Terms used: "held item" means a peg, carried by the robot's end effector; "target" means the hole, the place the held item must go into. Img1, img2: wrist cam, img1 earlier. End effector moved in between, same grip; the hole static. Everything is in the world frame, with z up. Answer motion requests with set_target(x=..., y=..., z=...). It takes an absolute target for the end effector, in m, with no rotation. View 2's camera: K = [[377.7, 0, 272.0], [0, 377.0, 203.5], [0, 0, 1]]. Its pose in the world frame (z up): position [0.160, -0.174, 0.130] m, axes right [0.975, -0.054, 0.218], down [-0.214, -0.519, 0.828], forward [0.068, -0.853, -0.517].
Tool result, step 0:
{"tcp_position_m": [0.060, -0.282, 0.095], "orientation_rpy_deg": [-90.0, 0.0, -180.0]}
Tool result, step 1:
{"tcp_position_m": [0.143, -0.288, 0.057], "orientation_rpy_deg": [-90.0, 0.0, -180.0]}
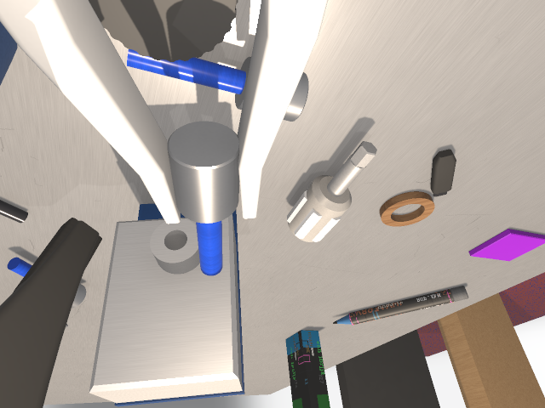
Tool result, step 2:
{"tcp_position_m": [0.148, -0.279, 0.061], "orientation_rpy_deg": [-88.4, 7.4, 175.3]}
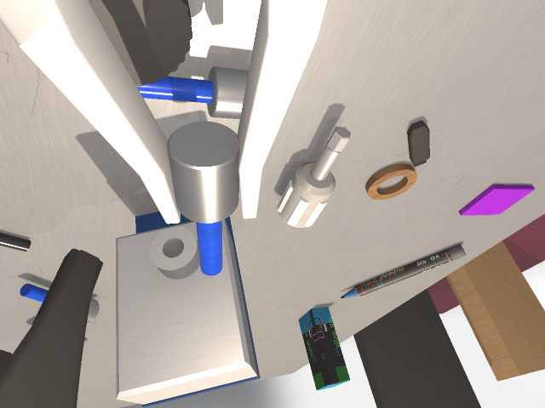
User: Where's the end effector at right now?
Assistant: [0.148, -0.279, 0.061]
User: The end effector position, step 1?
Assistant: [0.143, -0.288, 0.057]
